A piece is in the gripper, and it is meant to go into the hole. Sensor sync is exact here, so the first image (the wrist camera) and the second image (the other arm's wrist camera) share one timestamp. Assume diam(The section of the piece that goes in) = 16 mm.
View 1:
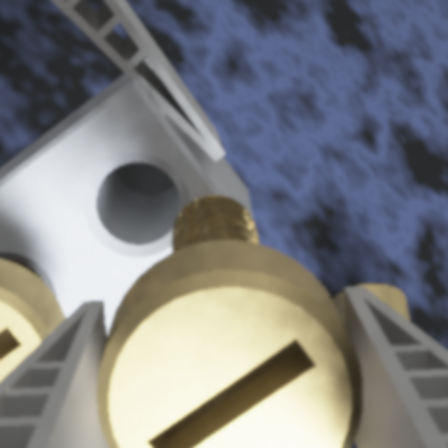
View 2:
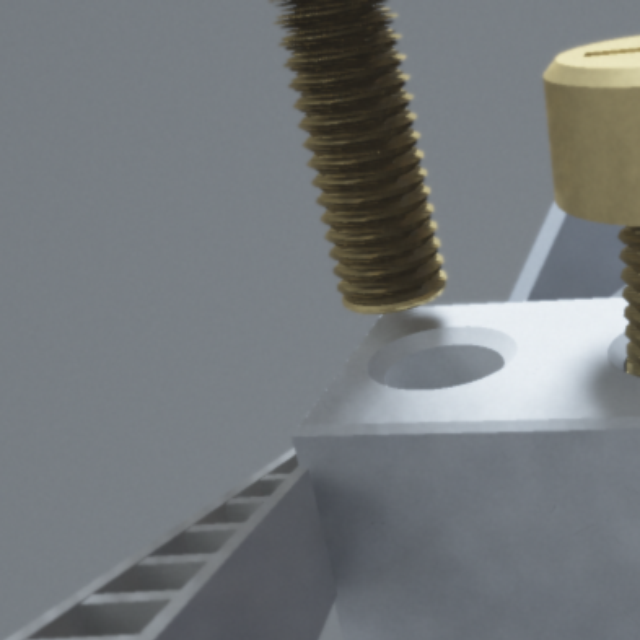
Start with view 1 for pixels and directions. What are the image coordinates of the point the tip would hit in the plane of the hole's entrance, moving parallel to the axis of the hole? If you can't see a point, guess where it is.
(214, 228)

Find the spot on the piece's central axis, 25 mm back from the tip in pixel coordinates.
(217, 267)

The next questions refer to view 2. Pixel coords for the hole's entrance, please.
(442, 356)

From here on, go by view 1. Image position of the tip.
(214, 234)

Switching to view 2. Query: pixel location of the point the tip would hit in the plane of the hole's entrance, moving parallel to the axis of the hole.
(400, 323)

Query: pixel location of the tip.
(395, 294)

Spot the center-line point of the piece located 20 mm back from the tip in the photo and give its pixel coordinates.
(365, 158)

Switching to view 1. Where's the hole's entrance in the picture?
(137, 206)

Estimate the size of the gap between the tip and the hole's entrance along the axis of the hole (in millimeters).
4.5

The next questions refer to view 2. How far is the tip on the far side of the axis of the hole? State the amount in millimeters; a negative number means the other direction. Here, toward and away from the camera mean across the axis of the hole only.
14.6

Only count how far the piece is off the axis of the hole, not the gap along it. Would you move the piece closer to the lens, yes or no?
Yes

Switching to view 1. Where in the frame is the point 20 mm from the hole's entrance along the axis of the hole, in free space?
(130, 231)

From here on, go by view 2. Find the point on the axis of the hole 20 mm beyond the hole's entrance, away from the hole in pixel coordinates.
(418, 211)

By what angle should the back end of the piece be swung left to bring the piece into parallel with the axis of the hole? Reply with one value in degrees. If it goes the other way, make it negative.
-1.5

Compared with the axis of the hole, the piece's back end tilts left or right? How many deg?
1.5 deg left

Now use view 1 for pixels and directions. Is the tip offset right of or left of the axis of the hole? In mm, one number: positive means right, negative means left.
14.8

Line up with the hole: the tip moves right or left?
Left
